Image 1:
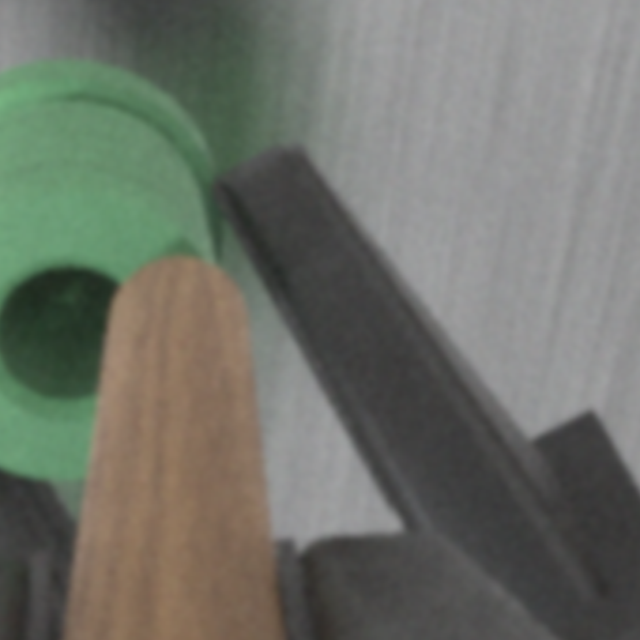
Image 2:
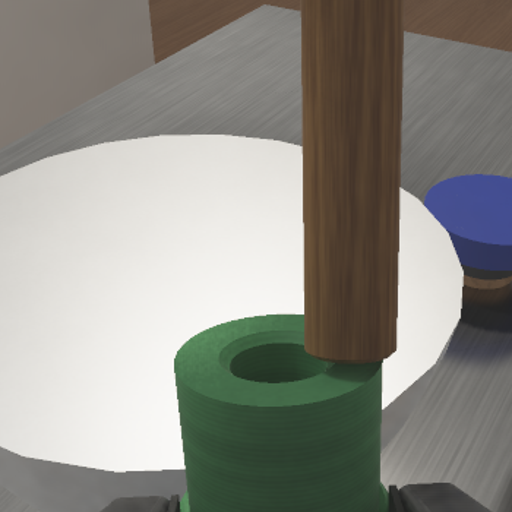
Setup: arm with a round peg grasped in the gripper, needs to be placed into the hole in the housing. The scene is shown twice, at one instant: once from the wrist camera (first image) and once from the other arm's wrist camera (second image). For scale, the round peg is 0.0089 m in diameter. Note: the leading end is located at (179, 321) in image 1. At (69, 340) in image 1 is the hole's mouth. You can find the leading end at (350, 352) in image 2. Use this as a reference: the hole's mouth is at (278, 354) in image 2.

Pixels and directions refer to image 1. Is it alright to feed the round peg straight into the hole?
No. Tilt the round peg's rear end 3° to the right and 11° further from the camera, pivoting on its leading end. Move the round peg 7 mm to the left and 1 mm further from the camera. Then push it straight in.
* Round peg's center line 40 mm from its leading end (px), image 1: (176, 544)
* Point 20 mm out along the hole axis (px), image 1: (75, 493)
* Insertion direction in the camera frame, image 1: [-0.08, -0.36, 0.93]
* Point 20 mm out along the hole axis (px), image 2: (269, 151)
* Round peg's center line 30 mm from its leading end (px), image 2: (352, 18)
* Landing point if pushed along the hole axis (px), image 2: (350, 361)
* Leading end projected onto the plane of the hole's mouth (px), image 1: (178, 316)
